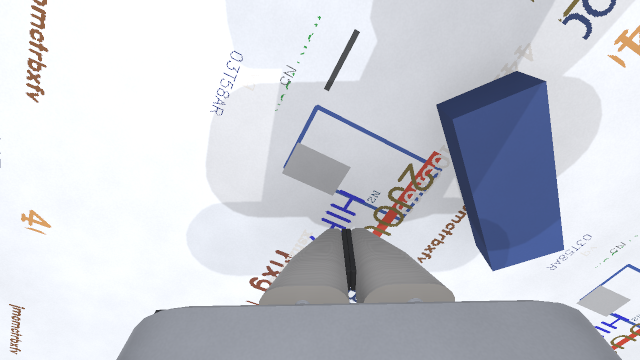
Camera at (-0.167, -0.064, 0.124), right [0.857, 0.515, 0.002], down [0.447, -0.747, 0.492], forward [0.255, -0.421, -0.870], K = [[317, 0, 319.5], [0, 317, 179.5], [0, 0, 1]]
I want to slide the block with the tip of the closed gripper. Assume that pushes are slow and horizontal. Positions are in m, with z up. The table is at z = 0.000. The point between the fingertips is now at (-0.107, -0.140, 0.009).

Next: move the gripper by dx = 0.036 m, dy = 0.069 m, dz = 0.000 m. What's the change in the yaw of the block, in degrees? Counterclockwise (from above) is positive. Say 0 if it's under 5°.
-29
